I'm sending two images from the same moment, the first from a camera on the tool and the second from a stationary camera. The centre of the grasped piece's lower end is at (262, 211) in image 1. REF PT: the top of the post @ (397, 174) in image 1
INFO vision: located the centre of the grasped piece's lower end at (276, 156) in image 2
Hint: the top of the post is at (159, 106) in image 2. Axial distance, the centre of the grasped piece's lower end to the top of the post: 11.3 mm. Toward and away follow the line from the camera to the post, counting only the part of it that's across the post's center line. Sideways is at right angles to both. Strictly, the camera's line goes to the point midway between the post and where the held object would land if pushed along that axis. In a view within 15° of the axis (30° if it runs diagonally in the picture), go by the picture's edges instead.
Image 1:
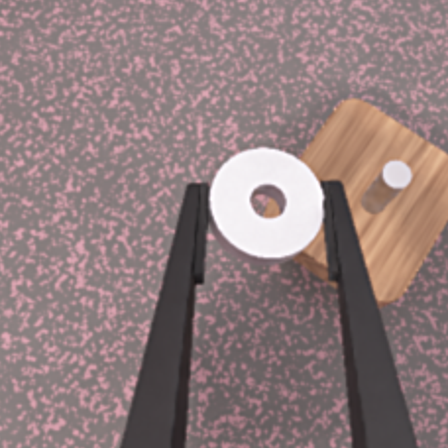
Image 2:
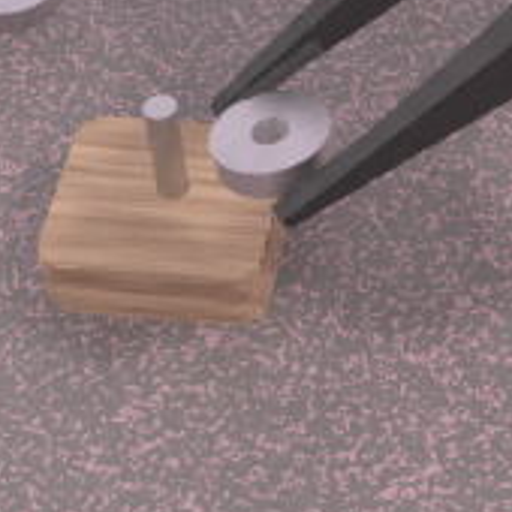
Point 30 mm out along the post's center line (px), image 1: (429, 135)
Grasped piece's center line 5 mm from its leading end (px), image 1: (265, 205)
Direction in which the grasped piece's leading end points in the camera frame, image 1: [-0.21, 0.39, 0.90]
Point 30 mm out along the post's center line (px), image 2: (144, 18)
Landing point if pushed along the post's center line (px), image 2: (280, 189)
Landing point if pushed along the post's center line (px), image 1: (259, 222)
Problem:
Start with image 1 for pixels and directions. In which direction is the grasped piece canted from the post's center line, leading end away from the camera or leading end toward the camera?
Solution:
Toward
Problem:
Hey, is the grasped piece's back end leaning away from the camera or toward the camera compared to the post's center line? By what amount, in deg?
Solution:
Away, 7.5 degrees
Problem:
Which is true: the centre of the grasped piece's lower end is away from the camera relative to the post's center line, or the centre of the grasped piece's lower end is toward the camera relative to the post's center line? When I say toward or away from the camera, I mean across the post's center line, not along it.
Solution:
Toward
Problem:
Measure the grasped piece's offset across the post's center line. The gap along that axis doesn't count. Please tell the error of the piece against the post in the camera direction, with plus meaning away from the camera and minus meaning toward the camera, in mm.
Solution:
-34.2 mm
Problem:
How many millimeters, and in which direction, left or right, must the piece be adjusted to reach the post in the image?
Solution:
26.6 mm, right
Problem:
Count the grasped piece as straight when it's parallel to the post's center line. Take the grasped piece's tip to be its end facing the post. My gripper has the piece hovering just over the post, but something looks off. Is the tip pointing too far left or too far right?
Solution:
Too far left.
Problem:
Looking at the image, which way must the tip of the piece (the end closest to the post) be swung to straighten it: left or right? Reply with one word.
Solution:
right
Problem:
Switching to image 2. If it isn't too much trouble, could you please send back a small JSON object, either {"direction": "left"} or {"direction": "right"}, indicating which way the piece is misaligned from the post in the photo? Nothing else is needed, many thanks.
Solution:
{"direction": "right"}
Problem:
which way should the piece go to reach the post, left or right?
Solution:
left
